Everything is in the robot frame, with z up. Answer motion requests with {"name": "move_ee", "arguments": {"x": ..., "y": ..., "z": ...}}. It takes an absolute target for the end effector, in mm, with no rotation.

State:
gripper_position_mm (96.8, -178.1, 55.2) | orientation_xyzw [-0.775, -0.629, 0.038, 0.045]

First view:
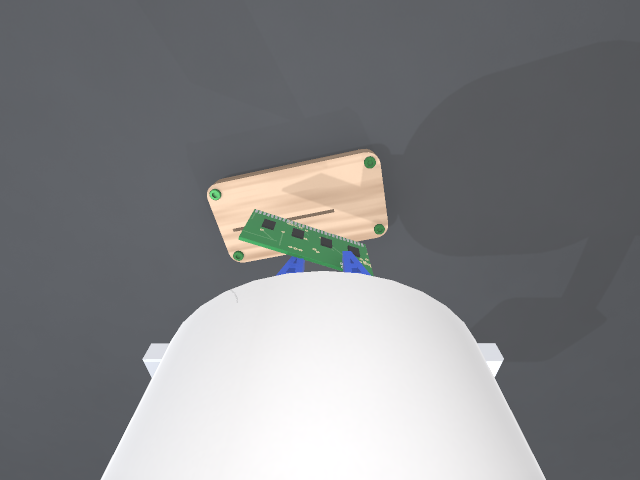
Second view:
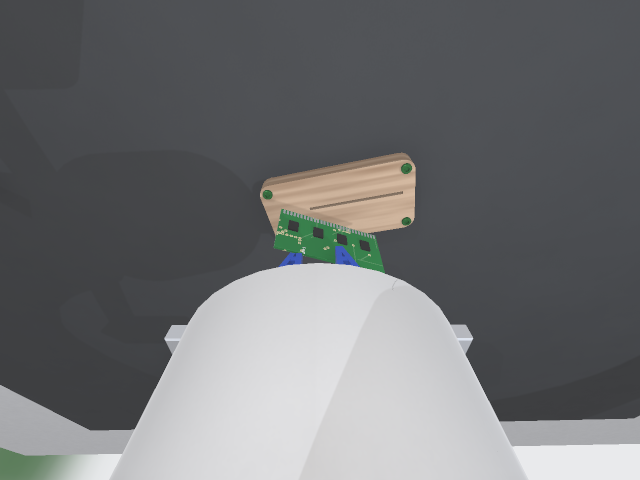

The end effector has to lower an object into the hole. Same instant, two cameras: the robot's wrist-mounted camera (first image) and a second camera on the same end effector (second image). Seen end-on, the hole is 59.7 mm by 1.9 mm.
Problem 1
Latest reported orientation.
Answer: [-0.775, -0.629, 0.038, 0.045]
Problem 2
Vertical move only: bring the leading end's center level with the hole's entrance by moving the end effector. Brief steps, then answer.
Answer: Now at (96.8, -178.1, 55.2)
Move by (0.0, 0.0, -19.2)
x: 96.8 + 0.0 = 96.8
y: -178.1 + 0.0 = -178.1
z: 55.2 - 19.2 = 36.0
Answer: {"name": "move_ee", "arguments": {"x": 96.8, "y": -178.1, "z": 36.0}}
